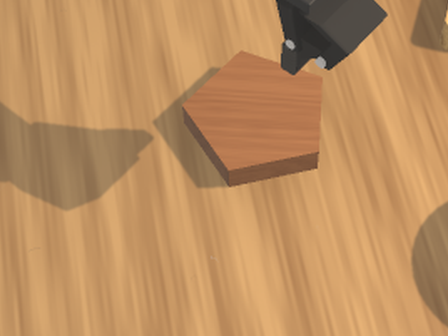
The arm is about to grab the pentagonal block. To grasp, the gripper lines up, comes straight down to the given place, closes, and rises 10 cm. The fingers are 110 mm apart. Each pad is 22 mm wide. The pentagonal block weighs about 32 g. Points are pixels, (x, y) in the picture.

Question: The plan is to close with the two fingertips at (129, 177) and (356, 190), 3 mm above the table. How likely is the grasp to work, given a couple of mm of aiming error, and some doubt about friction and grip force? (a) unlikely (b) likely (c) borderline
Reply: c
